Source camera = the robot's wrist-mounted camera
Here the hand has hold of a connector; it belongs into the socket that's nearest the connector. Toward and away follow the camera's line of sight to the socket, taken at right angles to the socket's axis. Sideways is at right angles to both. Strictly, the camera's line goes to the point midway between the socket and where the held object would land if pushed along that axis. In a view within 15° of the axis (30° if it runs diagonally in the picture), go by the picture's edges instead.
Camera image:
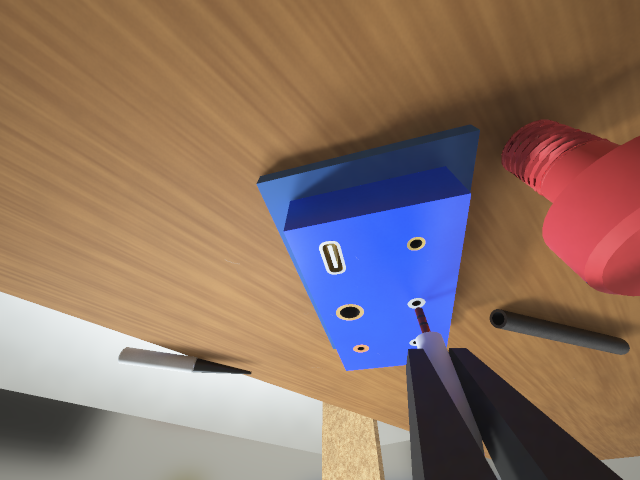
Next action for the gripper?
It's lined up and straight, so slide it straight in.
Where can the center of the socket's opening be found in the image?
(416, 303)
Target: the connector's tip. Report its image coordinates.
(418, 308)
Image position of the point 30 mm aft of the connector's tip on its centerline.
(443, 381)
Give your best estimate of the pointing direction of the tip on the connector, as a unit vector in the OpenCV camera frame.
[0.01, -0.65, 0.76]
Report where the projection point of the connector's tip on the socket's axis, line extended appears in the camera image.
(418, 308)
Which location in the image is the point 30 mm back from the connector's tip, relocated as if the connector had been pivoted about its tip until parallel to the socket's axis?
(443, 381)
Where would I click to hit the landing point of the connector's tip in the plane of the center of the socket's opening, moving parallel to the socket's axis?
(416, 303)
